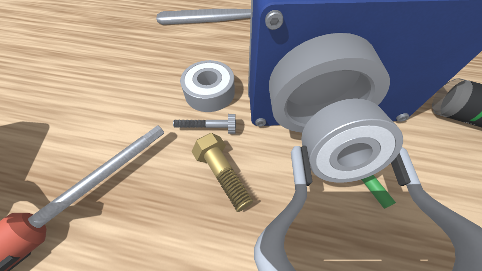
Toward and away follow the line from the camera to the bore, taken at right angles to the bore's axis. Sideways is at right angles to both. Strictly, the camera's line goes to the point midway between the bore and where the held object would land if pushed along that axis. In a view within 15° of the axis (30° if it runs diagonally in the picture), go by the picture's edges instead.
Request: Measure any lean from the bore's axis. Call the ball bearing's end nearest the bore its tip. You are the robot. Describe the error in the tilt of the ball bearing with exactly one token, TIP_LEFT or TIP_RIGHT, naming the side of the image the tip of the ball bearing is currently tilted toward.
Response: TIP_LEFT
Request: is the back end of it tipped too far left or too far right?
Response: right
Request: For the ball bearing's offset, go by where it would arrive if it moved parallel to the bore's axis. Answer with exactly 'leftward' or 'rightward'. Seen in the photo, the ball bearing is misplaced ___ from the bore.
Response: rightward
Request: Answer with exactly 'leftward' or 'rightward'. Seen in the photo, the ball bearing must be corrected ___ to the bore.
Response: leftward
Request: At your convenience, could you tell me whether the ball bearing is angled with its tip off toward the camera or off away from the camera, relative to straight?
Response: Away
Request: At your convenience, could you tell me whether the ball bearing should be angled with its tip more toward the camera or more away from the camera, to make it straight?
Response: Toward
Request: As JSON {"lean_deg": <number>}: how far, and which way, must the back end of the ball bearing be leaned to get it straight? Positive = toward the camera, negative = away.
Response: {"lean_deg": -16}
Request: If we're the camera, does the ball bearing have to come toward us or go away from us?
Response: toward us
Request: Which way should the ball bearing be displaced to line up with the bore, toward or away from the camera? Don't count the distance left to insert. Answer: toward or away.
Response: toward
